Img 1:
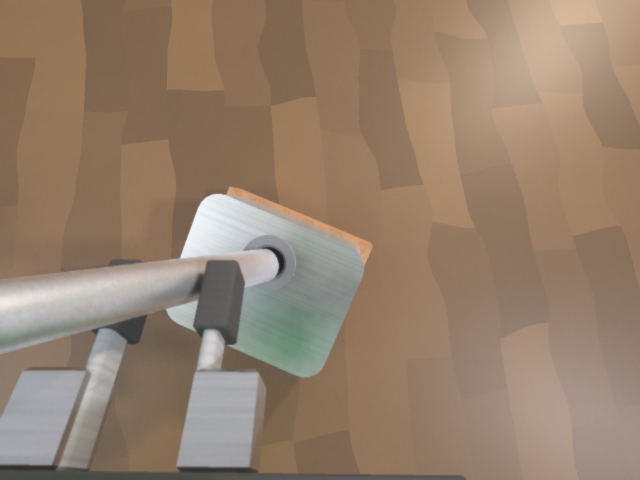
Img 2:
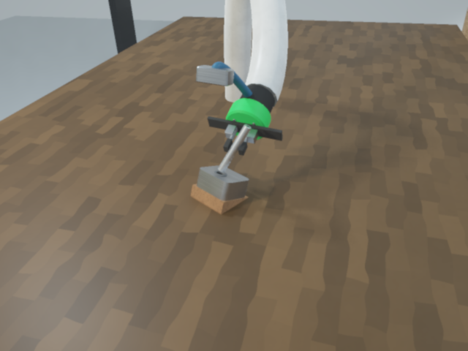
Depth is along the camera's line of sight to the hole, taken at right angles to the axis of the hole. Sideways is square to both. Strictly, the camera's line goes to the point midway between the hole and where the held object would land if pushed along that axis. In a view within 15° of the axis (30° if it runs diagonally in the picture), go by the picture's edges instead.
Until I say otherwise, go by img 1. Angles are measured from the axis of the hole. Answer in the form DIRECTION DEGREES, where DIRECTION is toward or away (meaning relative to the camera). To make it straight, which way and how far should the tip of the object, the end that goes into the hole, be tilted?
away 16
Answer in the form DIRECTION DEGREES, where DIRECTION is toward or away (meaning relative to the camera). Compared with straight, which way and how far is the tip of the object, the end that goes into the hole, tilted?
toward 16
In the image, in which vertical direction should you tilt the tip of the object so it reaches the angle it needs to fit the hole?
Up
